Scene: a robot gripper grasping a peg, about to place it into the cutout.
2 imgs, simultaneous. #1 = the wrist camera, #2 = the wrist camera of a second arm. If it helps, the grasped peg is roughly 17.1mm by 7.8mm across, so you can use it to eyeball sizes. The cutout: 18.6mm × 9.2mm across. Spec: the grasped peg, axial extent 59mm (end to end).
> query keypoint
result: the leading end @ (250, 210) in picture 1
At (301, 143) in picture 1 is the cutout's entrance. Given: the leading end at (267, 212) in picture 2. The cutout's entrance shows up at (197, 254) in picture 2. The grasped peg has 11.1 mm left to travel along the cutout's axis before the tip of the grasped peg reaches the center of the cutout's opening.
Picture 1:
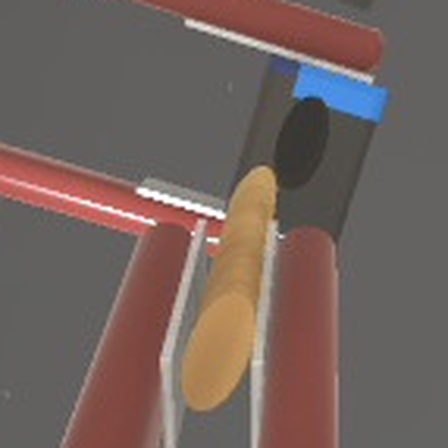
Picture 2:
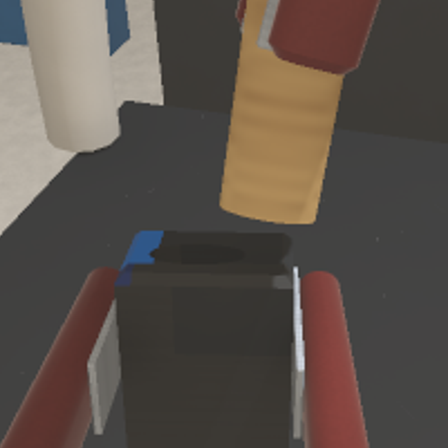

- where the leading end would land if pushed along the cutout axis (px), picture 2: (266, 268)

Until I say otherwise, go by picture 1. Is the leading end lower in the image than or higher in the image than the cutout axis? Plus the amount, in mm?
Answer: lower, 10.8 mm

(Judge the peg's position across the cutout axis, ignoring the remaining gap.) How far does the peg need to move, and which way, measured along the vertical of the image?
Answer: 10.8 mm toward the top
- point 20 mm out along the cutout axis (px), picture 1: (305, 156)
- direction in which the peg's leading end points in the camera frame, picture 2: [-0.15, 0.89, 0.44]

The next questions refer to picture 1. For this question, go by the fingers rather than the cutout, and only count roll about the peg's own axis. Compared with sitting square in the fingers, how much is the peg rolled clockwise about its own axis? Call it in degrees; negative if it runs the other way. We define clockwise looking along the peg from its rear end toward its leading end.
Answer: 18.9

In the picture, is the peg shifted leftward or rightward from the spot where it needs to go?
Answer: It's shifted leftward.

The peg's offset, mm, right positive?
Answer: -9.6 mm

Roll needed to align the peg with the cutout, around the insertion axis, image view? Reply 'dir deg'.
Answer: ccw 3.1

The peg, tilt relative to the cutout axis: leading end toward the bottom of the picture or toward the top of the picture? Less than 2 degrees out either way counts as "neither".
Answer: up
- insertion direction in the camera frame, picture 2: [-0.01, 0.90, 0.43]
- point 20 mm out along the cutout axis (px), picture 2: (195, 152)
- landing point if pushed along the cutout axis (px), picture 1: (251, 199)

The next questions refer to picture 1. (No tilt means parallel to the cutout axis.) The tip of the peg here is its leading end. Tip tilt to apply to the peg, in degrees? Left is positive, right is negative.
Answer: +2.9°

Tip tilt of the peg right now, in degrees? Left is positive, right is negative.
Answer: -2.9°
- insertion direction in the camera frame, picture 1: [-0.04, -0.19, 0.98]
